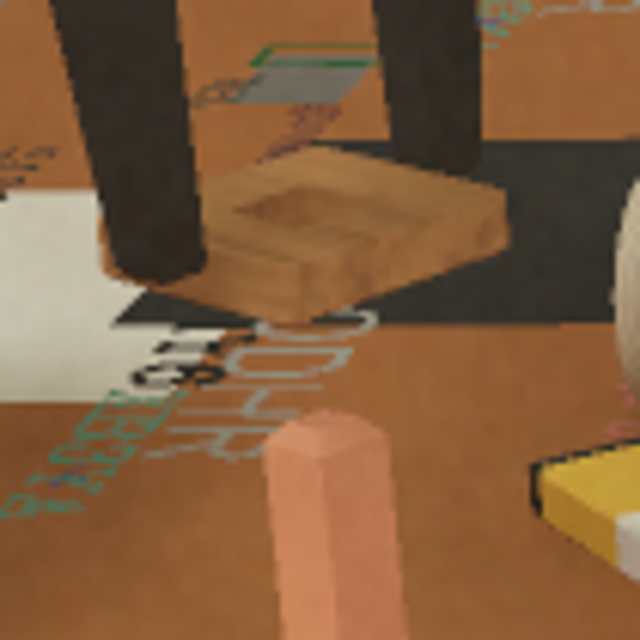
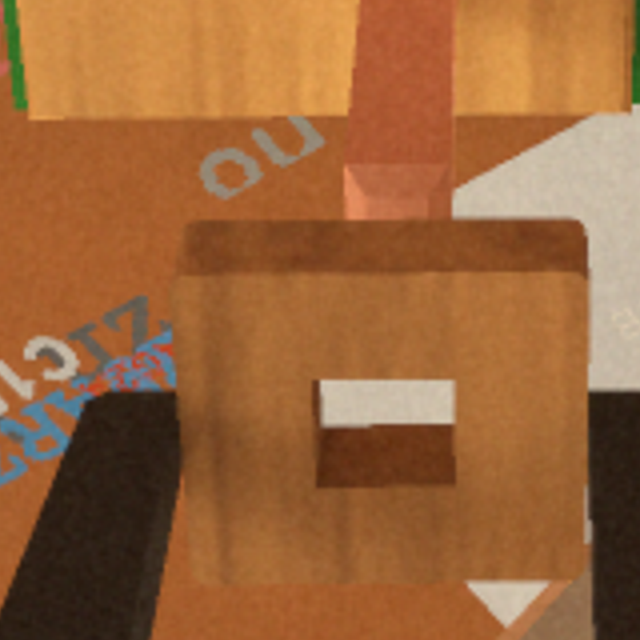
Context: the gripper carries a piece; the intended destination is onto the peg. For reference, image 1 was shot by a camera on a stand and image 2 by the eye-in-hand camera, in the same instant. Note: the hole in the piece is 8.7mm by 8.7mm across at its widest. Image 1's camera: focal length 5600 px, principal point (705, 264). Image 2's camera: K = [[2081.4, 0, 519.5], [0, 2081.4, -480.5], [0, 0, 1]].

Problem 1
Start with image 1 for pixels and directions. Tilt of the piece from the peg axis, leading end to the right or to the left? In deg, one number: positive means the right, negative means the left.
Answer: 0

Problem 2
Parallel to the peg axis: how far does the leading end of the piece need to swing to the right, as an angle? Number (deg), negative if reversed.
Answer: 0
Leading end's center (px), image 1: (306, 261)
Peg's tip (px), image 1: (323, 419)
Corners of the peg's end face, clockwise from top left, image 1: (287, 421), (325, 407), (358, 416), (320, 431)
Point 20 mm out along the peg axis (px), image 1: (300, 194)
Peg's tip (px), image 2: (397, 222)
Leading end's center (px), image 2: (387, 373)
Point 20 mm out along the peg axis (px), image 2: (384, 447)
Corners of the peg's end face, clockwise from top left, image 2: (366, 197), (427, 197), (428, 245), (367, 246)
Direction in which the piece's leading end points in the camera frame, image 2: [-0.01, -0.38, 0.93]
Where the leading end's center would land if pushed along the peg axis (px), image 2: (396, 221)
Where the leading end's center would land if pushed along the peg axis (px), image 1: (322, 419)

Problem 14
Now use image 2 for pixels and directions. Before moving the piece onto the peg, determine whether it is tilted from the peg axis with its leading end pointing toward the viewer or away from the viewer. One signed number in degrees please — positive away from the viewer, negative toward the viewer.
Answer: 0
